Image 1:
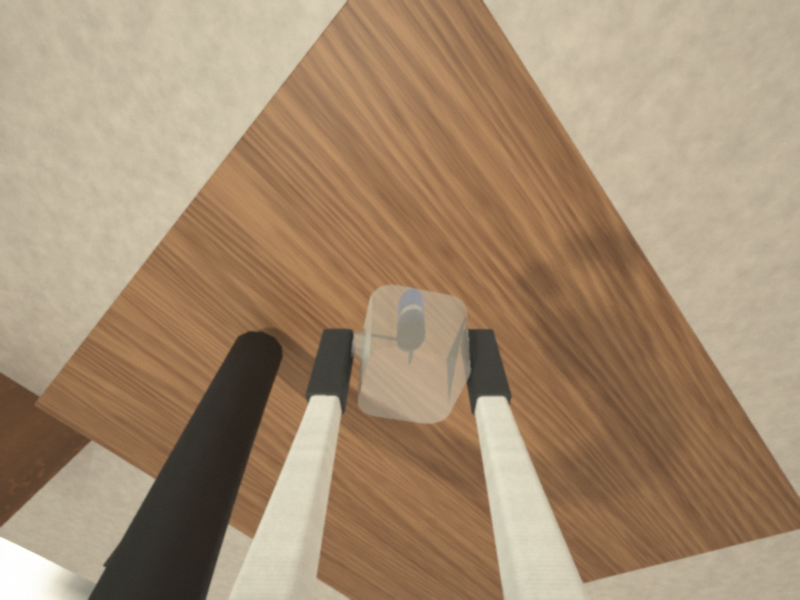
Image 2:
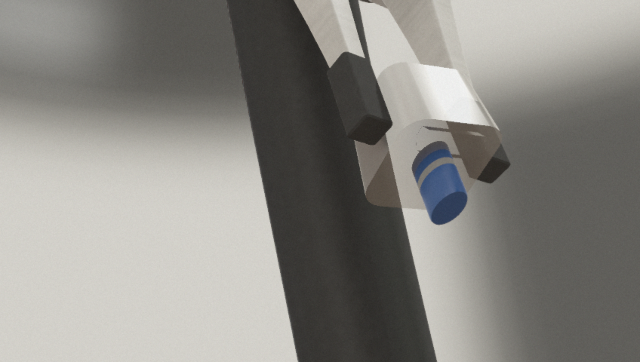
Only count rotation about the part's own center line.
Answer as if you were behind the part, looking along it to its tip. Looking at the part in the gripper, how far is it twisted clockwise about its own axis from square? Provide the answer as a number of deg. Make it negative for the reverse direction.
13

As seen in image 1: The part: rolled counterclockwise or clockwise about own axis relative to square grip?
Clockwise
